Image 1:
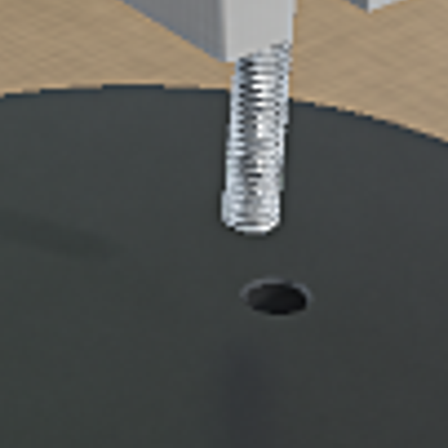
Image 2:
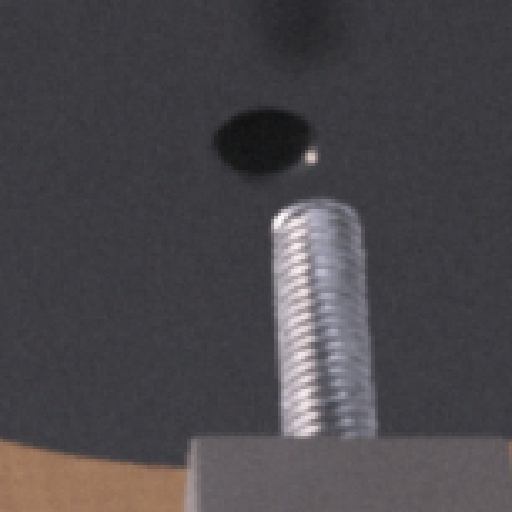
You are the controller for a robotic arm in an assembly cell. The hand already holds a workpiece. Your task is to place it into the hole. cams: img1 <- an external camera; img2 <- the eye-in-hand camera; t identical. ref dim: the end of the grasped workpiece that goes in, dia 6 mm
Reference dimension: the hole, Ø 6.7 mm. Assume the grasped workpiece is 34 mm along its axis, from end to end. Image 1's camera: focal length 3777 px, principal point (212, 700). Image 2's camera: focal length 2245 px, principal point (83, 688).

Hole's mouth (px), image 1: (276, 296)
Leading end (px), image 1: (250, 220)
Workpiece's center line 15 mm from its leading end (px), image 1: (259, 94)
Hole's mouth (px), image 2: (264, 147)
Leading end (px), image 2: (316, 225)
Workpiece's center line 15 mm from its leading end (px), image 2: (327, 408)
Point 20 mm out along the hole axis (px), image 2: (277, 376)
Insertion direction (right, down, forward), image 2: [0.00, -0.87, 0.49]
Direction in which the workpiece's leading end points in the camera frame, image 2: [0.00, -0.88, 0.47]
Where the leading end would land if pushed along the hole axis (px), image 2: (309, 130)
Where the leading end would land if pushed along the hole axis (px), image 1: (246, 289)
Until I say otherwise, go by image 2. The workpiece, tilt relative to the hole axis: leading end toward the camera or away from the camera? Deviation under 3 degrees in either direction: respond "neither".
neither
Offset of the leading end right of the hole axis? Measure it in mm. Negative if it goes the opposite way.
+3
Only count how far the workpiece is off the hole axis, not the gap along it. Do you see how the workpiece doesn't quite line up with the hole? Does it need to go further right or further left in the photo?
It needs to go further left.
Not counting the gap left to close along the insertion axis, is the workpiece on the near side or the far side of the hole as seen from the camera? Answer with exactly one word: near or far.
near
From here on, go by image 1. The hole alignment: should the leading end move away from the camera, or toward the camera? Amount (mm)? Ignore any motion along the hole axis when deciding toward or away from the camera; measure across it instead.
Toward, 1 mm
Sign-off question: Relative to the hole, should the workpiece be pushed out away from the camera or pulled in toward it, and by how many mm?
In toward the camera, 1 mm
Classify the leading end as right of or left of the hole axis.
Left
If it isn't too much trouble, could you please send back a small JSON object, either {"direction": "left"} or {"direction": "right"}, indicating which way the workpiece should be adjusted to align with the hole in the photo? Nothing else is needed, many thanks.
{"direction": "right"}
